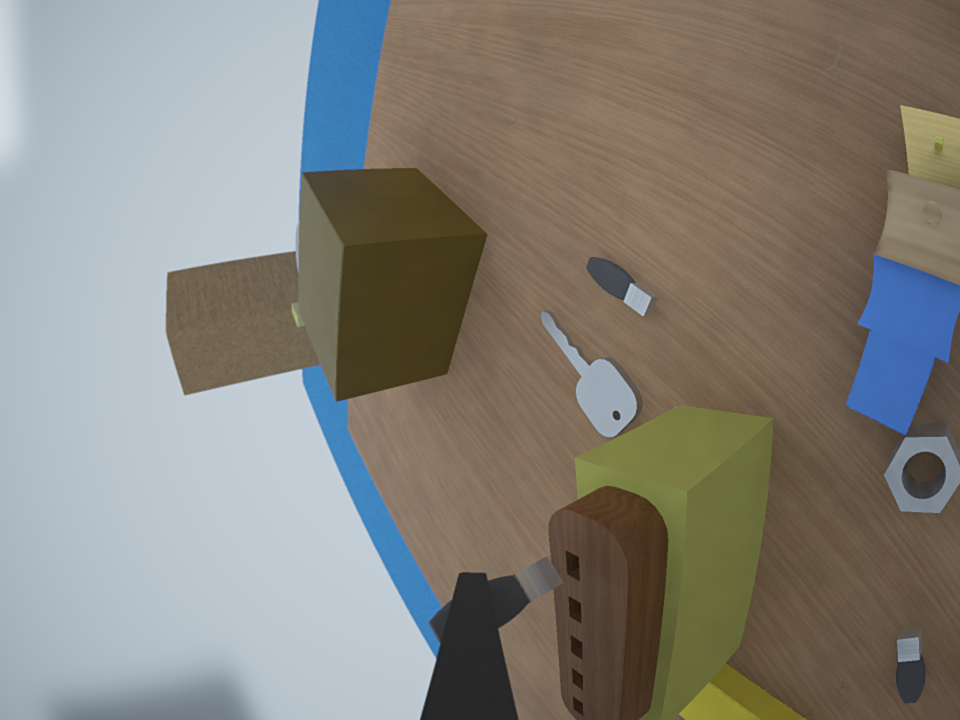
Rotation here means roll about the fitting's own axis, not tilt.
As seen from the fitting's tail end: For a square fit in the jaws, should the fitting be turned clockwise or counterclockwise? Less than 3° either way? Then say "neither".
Counterclockwise
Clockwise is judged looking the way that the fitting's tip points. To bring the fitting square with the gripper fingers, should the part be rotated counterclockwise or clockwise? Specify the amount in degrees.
Counterclockwise, 32°
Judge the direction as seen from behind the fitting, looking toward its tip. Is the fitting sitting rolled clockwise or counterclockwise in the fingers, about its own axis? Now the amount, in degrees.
Clockwise, 32°
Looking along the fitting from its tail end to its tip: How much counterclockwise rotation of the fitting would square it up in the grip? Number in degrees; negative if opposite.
32
